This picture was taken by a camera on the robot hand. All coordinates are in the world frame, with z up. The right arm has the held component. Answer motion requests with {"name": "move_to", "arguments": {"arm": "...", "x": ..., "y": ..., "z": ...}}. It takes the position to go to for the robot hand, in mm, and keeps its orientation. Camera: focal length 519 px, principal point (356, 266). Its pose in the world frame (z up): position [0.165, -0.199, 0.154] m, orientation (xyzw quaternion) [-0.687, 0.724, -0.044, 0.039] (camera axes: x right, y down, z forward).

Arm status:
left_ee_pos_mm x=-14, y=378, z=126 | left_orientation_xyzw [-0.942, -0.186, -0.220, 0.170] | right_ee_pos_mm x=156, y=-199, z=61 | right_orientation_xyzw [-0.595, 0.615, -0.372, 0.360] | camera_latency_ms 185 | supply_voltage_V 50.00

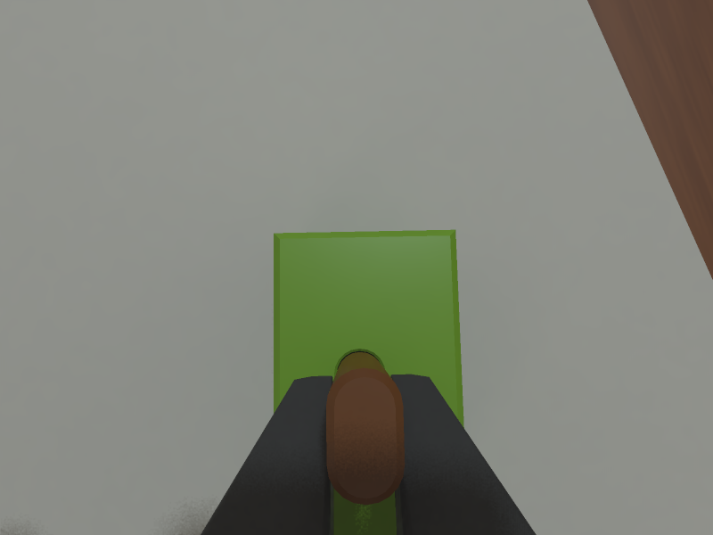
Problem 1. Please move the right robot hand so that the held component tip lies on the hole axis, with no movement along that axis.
{"name": "move_to", "arguments": {"arm": "right", "x": 156, "y": -199, "z": 61}}
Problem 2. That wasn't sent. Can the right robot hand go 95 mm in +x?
{"name": "move_to", "arguments": {"arm": "right", "x": 251, "y": -199, "z": 61}}
